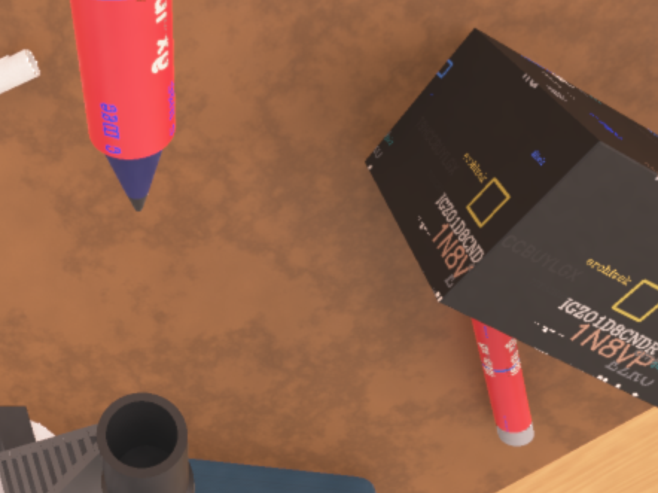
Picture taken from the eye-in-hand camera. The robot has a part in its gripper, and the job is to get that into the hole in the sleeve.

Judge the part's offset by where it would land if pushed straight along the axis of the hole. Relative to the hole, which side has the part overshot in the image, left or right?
Right

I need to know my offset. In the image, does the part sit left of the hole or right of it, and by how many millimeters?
Right of it, 4.6 mm

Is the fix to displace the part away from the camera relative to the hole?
No
